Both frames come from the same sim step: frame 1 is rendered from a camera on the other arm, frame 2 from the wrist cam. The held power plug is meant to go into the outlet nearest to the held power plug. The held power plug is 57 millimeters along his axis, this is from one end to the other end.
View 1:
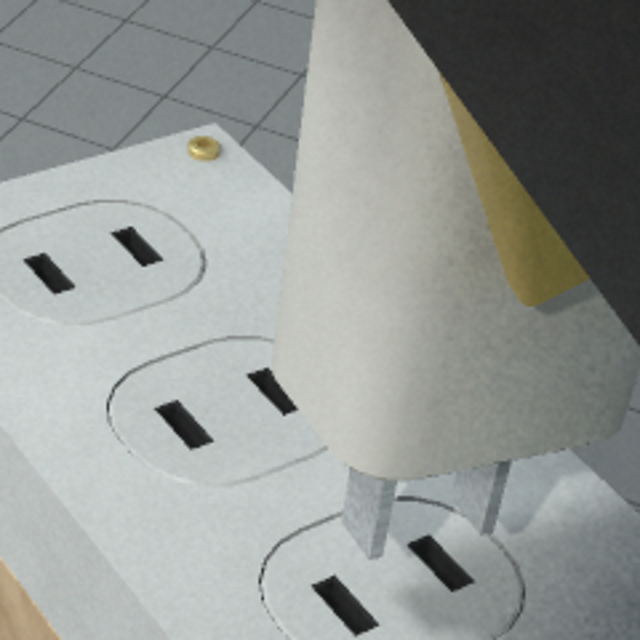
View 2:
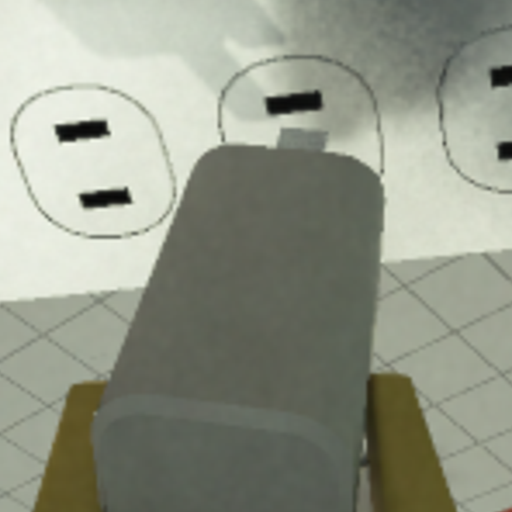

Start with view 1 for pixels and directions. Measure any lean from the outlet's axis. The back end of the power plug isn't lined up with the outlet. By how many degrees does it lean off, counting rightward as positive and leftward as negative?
-2°

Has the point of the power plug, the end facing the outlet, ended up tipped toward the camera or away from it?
Toward the camera

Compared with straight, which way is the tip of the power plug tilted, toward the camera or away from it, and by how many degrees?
Toward the camera, 6°

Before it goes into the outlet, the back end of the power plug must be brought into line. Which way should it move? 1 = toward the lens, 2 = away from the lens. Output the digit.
1

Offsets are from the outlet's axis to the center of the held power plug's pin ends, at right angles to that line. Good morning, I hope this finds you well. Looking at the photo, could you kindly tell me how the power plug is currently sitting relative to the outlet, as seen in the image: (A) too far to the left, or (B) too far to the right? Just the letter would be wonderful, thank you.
B

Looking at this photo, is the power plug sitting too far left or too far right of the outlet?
It's sitting too far right.

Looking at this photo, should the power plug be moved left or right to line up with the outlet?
It should be moved left.

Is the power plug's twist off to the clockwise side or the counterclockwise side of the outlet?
clockwise

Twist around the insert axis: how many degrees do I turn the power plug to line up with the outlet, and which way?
11°, counterclockwise
